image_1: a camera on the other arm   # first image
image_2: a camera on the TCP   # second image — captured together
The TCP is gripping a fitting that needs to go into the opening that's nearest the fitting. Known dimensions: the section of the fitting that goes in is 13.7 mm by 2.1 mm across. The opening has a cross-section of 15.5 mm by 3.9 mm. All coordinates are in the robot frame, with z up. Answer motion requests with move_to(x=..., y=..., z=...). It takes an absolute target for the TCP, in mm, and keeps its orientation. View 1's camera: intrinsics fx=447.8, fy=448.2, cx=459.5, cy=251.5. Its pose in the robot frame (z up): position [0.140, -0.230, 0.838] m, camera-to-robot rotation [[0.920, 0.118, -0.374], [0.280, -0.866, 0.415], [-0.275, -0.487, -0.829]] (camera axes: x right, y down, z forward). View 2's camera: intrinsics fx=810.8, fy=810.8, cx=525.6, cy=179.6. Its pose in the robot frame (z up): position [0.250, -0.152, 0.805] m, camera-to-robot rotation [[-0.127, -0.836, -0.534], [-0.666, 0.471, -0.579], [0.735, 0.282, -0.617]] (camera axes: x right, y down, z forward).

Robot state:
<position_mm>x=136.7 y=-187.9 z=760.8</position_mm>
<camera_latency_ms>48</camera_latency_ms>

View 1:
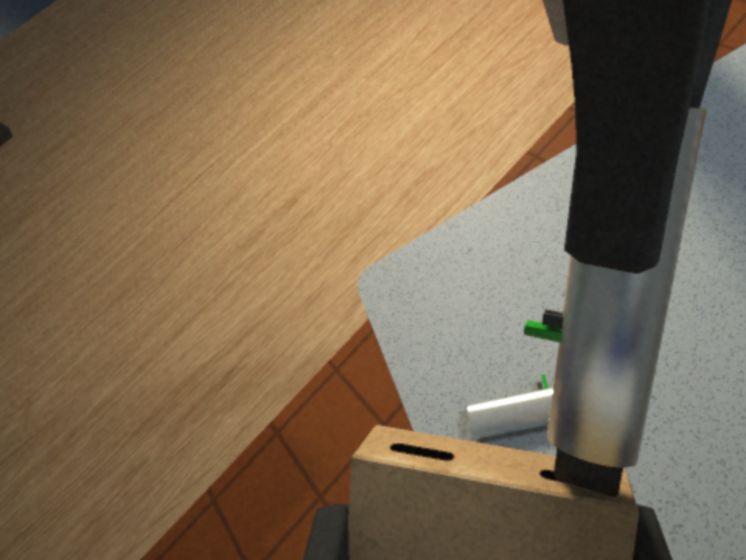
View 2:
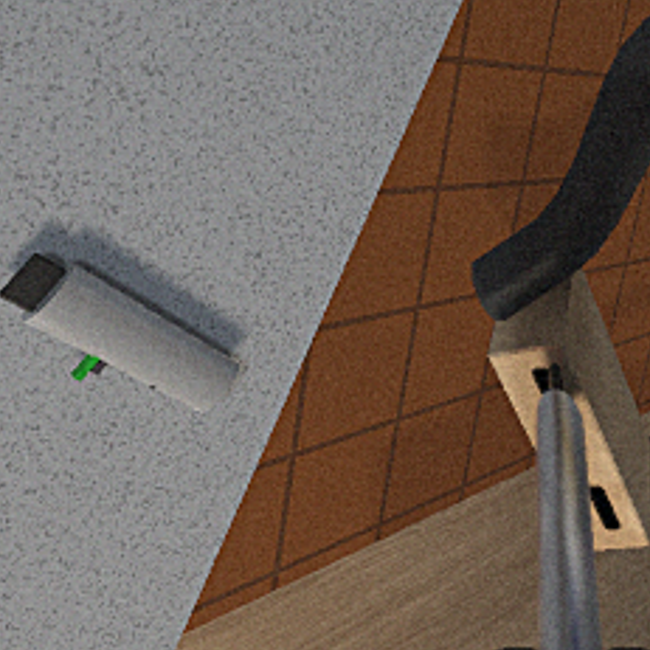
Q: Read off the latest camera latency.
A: 48 ms
